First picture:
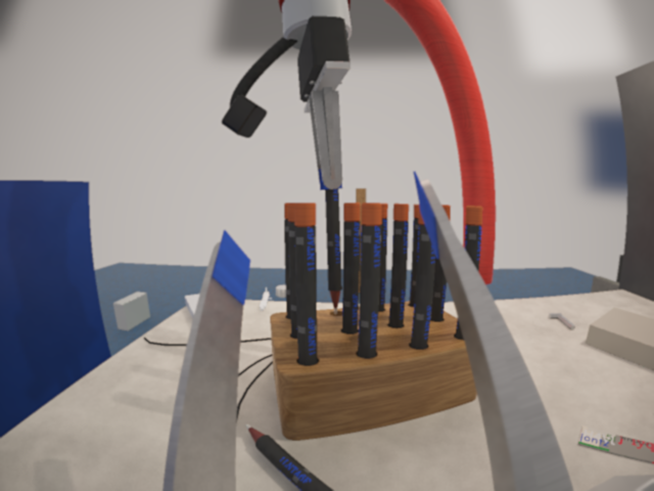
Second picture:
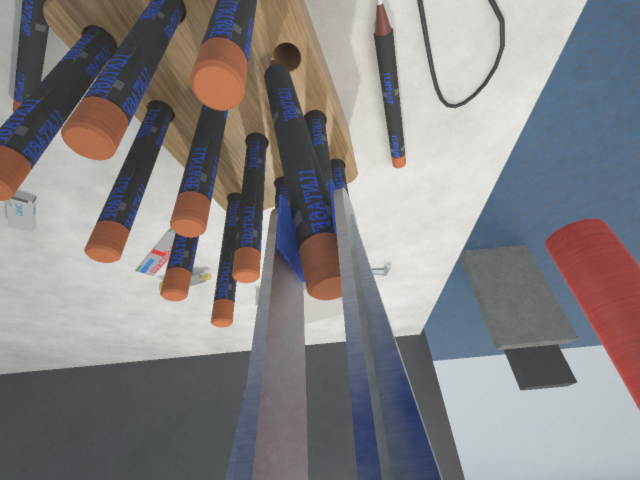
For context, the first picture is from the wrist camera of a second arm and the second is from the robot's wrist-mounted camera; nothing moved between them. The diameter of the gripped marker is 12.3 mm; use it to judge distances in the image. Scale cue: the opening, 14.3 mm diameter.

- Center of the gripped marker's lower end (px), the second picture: (272, 58)
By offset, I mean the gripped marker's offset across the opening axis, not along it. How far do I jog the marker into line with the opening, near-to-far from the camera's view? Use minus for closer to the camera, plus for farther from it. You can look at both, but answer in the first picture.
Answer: +7 mm
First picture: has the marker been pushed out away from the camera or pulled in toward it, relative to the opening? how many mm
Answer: pulled in toward the camera, 7 mm
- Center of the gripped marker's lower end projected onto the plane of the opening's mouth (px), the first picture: (335, 316)
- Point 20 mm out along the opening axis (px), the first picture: (337, 292)
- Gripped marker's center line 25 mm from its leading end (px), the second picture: (278, 80)
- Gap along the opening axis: 2 mm
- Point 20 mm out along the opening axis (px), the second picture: (287, 77)
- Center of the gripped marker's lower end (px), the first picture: (335, 314)
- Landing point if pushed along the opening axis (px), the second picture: (272, 57)
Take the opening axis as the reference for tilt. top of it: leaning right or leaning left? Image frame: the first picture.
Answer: left
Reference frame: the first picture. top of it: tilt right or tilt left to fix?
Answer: right
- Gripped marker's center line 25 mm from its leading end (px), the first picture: (335, 286)
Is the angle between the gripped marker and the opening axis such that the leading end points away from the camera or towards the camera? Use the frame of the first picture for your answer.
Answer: Towards
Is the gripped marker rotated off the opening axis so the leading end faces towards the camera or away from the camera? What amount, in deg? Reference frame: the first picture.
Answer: 8° towards
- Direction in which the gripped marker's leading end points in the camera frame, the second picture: [-0.20, -0.75, 0.63]
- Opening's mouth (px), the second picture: (286, 57)
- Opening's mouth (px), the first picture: (337, 313)
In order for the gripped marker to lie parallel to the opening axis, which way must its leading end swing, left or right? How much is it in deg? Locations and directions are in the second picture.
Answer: 7° right
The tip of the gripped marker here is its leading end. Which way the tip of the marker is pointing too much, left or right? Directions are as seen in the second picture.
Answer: It points too much to the left.
